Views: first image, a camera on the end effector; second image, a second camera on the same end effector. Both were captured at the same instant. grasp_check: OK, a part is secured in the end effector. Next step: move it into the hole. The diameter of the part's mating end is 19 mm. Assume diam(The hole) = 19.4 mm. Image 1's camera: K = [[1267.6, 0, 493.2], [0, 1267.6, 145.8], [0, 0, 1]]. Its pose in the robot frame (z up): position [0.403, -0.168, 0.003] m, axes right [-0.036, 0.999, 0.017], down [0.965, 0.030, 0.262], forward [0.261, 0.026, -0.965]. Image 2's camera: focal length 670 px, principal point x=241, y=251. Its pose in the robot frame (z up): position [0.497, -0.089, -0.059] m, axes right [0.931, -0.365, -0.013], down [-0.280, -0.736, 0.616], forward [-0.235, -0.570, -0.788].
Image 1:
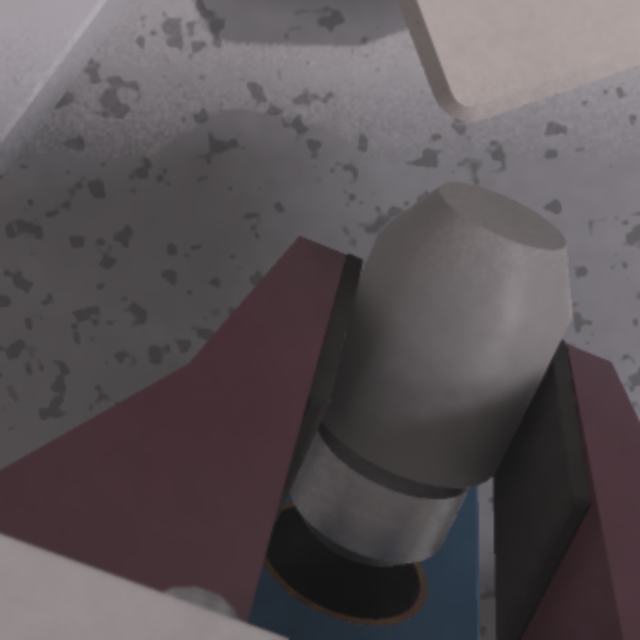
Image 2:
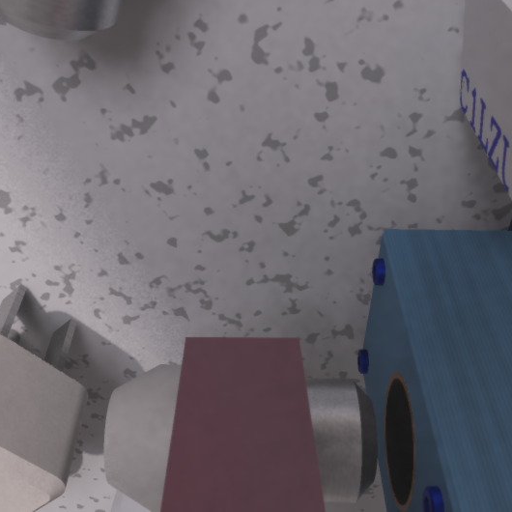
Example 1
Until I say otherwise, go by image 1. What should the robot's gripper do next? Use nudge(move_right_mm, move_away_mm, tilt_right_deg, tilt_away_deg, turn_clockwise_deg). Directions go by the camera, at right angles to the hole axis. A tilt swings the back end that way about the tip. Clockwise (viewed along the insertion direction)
nudge(0.0, 0.0, 0, 0, 0)
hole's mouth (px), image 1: x=342, y=559
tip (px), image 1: x=357, y=526
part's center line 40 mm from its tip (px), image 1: x=500, y=219
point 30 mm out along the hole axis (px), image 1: x=446, y=336
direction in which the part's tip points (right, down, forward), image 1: [-0.40, 0.88, 0.23]
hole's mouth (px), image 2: x=398, y=440
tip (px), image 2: x=369, y=439
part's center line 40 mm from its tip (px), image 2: x=117, y=435
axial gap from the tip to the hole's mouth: 4.6 mm
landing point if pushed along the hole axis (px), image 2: x=398, y=440
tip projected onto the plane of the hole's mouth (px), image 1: x=342, y=559
